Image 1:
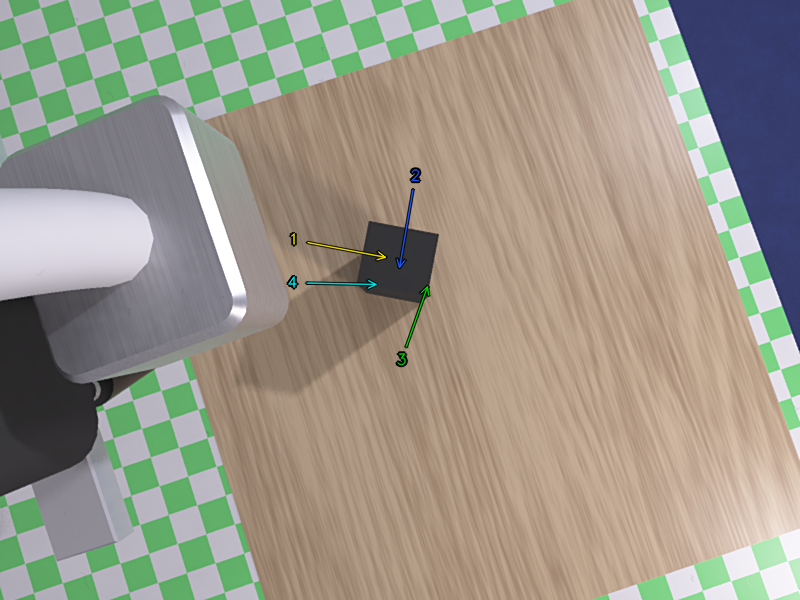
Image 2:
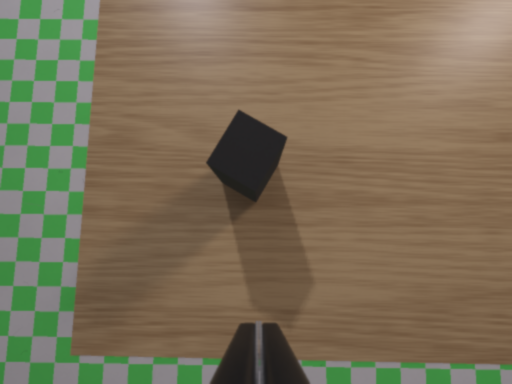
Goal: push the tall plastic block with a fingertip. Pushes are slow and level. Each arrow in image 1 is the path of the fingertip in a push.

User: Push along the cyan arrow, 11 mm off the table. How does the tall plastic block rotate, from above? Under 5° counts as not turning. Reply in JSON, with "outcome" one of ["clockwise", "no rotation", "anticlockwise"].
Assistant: {"outcome": "anticlockwise"}
